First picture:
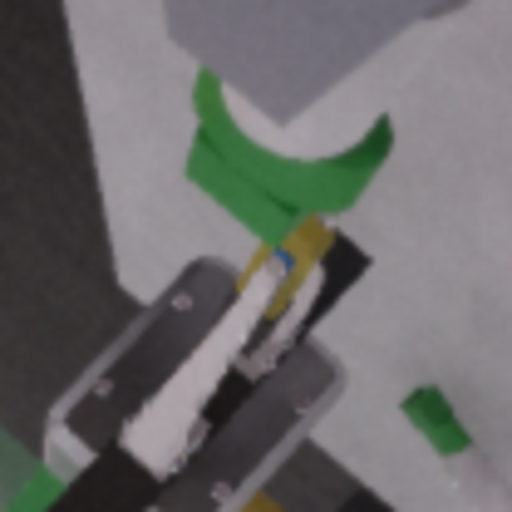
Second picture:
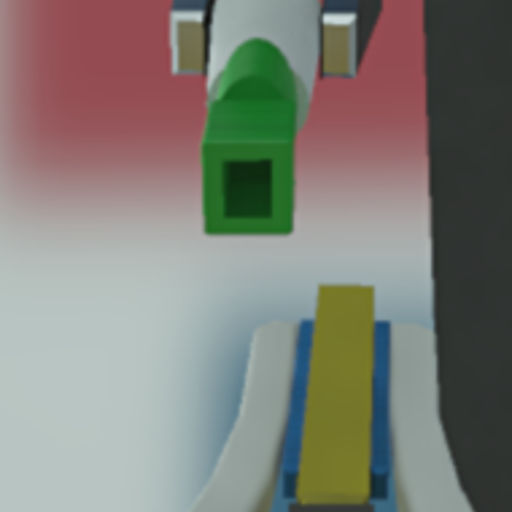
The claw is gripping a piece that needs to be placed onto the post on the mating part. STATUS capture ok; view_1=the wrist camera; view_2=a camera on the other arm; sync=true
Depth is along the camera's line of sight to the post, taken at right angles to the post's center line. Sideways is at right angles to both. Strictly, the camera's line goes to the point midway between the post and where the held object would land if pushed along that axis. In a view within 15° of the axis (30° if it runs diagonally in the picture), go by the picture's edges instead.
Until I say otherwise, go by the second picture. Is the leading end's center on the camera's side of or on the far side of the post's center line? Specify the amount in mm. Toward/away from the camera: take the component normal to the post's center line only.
Far side, 8.5 mm
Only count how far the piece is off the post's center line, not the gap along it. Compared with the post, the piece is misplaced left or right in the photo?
Left
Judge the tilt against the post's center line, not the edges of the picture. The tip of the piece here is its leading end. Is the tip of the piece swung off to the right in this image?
Yes.
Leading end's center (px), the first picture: (260, 178)
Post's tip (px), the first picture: (305, 227)
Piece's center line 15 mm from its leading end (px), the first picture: (277, 140)
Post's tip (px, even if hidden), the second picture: (346, 311)
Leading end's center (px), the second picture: (247, 189)
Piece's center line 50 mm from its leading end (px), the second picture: (262, 67)
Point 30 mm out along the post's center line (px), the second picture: (354, 198)
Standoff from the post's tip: 43.3 mm
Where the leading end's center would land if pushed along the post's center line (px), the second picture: (212, 347)
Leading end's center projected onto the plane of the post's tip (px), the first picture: (215, 271)
